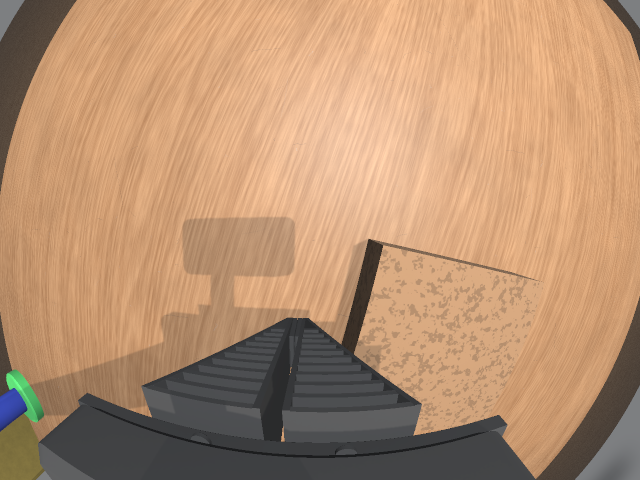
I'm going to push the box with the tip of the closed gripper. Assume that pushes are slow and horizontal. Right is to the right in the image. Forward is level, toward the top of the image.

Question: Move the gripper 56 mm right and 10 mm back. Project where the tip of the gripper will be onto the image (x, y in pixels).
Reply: [394, 344]

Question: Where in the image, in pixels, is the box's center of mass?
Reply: [437, 347]

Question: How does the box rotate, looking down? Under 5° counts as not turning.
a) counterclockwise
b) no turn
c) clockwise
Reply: b

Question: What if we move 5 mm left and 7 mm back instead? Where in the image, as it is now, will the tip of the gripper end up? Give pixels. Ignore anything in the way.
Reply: [288, 343]

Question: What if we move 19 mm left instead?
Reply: [264, 330]

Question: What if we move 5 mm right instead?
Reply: [306, 331]

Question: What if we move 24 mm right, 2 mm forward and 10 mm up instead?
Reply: [342, 336]

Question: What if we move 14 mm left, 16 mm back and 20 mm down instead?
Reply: [279, 340]
